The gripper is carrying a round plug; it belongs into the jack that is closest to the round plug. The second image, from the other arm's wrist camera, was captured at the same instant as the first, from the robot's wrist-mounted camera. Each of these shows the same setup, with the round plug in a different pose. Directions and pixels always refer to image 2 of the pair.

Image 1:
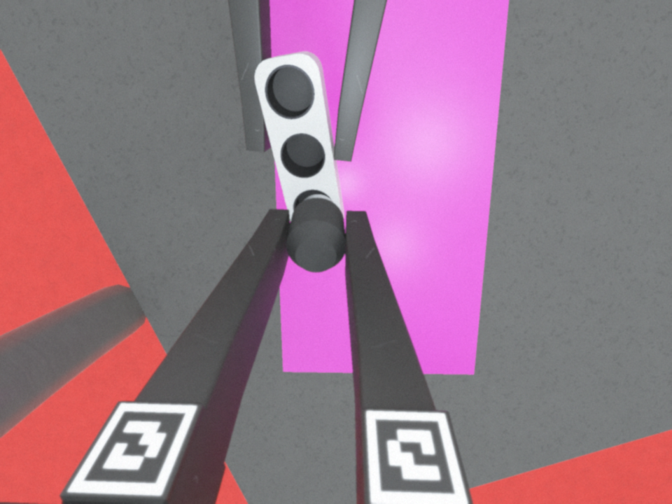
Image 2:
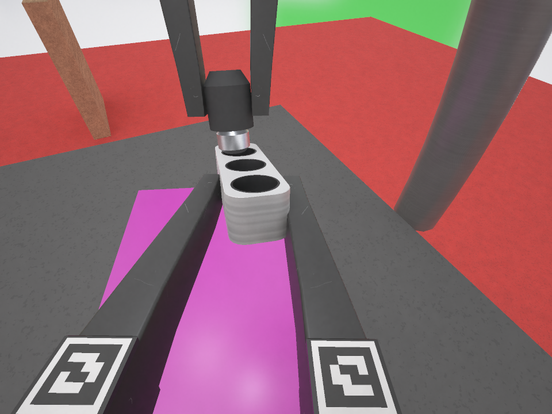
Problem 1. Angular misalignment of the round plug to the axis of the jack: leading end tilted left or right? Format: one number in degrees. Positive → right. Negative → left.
3

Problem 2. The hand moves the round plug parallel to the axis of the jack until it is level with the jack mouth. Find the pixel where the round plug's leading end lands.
(235, 151)

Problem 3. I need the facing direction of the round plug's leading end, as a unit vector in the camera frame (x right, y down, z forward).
[0.05, 0.89, 0.46]

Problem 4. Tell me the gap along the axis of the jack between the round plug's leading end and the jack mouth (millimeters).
0.5 mm

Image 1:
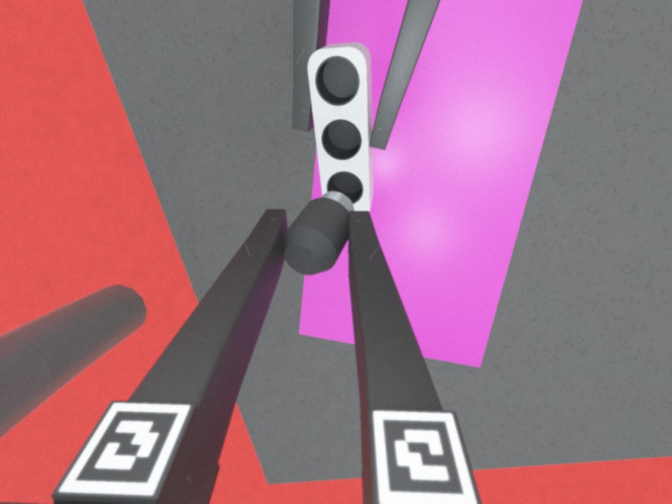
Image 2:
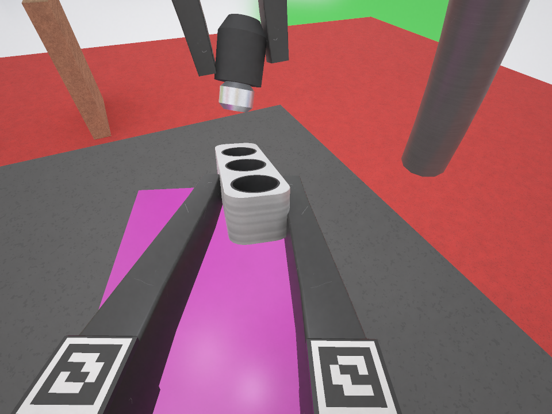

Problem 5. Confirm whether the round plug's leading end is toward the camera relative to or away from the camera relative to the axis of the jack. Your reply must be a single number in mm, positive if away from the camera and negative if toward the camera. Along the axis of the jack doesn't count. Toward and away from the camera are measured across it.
-2.8

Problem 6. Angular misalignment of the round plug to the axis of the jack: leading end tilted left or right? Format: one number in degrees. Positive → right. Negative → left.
-10

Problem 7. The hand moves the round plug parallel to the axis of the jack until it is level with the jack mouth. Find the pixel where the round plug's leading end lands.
(238, 152)

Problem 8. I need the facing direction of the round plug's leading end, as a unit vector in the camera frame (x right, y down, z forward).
[-0.15, 0.93, 0.34]

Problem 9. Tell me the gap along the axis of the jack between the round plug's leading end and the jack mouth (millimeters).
24.0 mm
